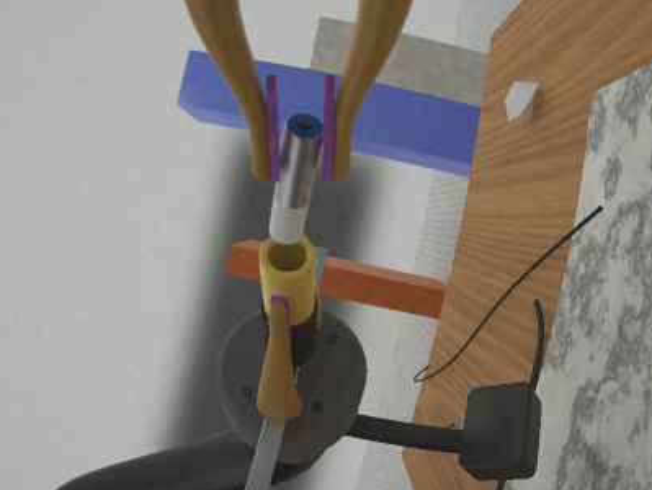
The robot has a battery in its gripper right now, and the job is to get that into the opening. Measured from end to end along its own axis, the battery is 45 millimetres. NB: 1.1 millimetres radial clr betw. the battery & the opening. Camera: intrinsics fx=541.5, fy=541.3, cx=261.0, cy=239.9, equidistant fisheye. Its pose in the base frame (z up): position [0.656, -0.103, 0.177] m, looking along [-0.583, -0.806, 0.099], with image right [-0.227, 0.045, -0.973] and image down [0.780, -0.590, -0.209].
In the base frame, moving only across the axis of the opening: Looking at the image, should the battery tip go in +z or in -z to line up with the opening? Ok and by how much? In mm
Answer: -z, 1.3 mm

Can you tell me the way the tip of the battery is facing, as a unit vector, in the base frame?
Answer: [0.02, -1.00, 0.03]

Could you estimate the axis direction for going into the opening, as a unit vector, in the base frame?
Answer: [0.00, -0.99, -0.11]

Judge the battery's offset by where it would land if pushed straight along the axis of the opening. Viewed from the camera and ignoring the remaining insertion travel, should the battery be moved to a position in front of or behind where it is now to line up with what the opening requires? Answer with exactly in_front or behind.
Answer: in_front

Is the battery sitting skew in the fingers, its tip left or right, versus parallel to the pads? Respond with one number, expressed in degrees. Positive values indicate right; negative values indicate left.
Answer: -8

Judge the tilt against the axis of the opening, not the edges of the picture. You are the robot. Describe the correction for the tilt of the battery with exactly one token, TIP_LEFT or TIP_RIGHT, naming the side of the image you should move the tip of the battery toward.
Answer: TIP_RIGHT

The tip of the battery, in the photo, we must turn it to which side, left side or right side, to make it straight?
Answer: right

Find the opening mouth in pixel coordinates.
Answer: (287, 254)

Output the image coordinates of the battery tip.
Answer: (285, 231)

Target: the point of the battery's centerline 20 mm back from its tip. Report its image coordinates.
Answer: (293, 188)

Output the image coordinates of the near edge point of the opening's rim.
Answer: (288, 270)

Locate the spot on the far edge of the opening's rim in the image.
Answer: (287, 238)

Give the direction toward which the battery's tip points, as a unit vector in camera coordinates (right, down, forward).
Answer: [-0.08, 0.60, 0.79]

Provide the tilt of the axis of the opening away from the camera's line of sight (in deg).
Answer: 36 degrees

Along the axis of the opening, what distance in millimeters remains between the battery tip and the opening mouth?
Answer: 6.0 mm

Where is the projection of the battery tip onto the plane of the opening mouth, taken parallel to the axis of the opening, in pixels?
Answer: (286, 243)
